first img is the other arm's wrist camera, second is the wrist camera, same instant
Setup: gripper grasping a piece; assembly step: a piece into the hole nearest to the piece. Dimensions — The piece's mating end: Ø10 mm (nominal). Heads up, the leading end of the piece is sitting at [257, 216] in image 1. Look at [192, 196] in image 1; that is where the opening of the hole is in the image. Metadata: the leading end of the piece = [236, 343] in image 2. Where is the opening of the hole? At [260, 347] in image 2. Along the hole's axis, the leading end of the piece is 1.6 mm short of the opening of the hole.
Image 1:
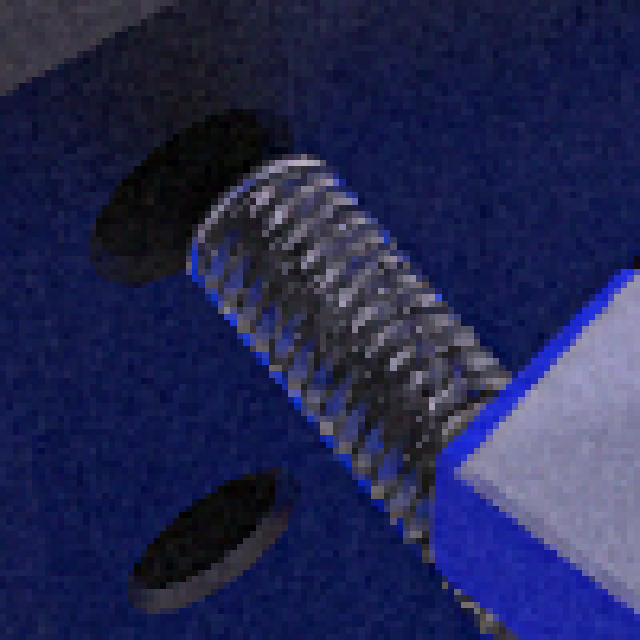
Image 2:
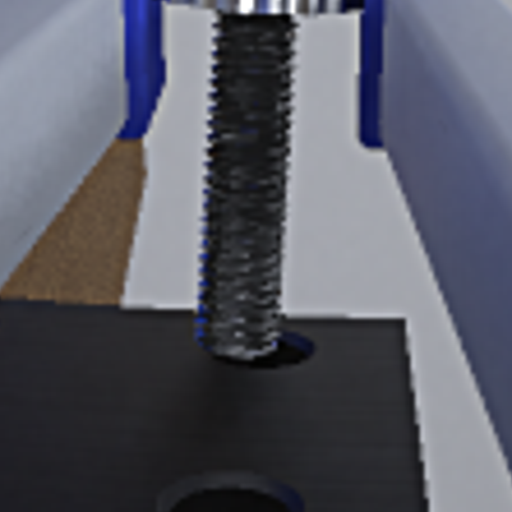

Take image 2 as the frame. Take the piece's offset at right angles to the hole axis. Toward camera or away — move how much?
3.0 mm away from the camera.

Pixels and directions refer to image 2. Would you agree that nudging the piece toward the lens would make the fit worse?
Yes
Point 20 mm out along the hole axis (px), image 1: [401, 460]
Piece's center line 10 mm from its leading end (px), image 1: [359, 339]
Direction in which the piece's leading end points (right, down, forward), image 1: [-0.56, -0.62, 0.55]
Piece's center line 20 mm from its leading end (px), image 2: [246, 181]
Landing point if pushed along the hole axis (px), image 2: [236, 356]
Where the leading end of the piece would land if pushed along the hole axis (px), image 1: [241, 197]

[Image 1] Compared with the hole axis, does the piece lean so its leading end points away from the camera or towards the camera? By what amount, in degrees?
2.0° away

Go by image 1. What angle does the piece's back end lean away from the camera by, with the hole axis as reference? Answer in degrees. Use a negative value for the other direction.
-2.0

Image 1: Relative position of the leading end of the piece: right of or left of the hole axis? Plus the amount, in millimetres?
2.1 mm right
